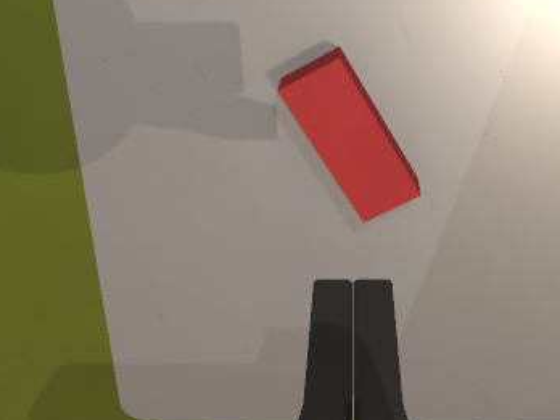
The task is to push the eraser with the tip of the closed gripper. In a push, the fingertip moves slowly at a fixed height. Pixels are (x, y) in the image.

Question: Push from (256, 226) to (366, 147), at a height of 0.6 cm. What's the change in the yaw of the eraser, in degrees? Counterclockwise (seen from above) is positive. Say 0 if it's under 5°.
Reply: 38
